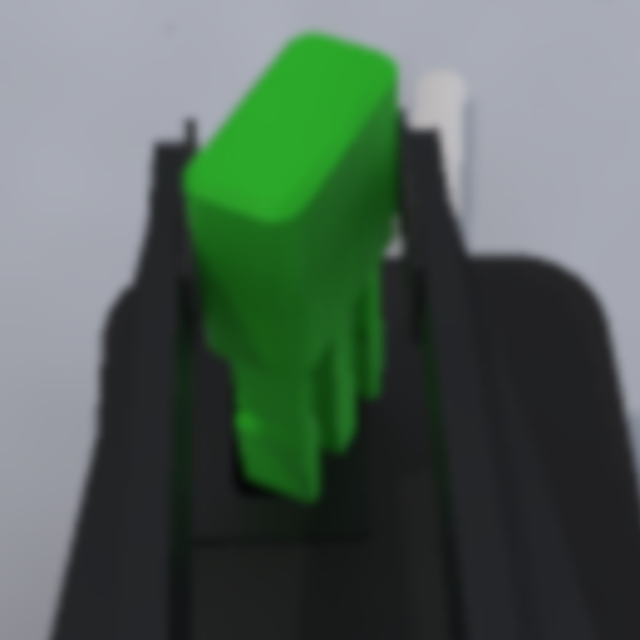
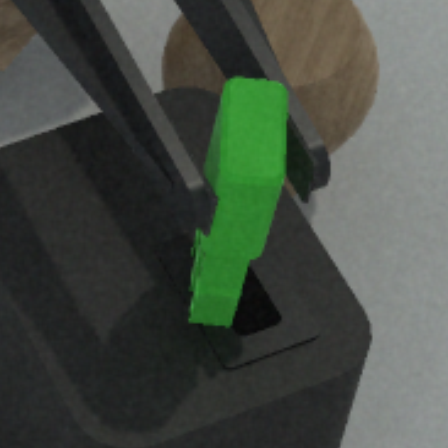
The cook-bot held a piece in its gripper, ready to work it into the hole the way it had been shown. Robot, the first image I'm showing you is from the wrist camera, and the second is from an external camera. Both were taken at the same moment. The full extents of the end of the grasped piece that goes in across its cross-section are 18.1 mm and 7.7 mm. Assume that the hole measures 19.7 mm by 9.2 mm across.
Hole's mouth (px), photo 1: x=275, y=418
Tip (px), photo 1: x=314, y=431
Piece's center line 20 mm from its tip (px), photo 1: x=306, y=311
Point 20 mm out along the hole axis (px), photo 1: x=271, y=301
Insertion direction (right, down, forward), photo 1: [-0.02, 0.68, 0.74]
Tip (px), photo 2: x=211, y=287
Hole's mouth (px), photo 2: x=236, y=289
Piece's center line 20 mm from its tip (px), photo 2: x=229, y=221
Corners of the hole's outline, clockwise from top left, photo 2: x=189, y=256, x=234, y=240, x=285, y=322, x=238, y=339
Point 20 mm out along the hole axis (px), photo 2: x=250, y=223
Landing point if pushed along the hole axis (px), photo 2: x=211, y=288
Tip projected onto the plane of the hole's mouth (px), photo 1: x=314, y=433
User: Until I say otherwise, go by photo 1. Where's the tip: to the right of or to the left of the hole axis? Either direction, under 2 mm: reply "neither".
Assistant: Right
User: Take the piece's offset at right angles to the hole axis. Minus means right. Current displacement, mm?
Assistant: -4 mm
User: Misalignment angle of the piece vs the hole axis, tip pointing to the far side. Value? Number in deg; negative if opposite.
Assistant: -1.3
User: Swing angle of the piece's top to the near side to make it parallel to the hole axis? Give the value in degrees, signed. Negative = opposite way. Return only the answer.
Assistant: 1.3
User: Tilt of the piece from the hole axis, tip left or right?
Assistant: Right
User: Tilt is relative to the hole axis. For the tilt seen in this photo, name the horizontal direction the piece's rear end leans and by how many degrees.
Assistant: Left, 2.4°
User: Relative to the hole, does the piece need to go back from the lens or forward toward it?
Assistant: Back from the lens, 2 mm.
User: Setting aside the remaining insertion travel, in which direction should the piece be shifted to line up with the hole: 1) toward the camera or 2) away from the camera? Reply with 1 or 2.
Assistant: 2
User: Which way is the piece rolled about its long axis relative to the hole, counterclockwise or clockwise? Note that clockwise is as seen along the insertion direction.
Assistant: Clockwise
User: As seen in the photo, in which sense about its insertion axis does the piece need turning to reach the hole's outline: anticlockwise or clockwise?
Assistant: anticlockwise
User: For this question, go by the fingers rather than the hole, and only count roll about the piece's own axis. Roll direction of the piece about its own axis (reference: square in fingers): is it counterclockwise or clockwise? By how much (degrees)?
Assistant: Clockwise, 29.2 degrees
